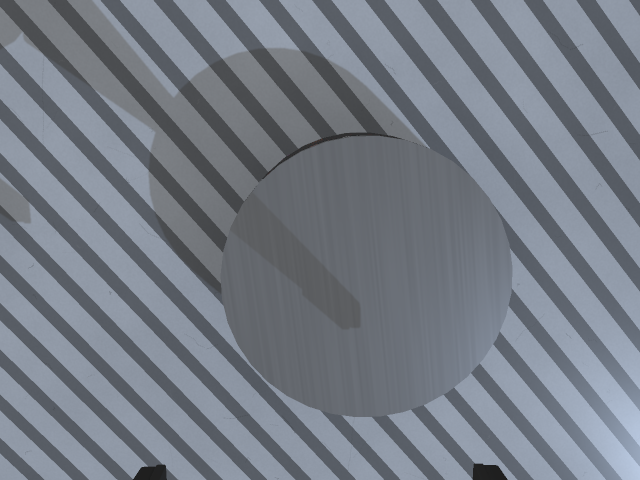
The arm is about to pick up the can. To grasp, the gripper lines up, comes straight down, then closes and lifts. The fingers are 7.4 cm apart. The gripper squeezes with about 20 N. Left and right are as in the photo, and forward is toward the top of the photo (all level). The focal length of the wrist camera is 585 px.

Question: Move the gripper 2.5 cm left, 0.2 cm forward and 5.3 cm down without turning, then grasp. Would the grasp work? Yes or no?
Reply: No
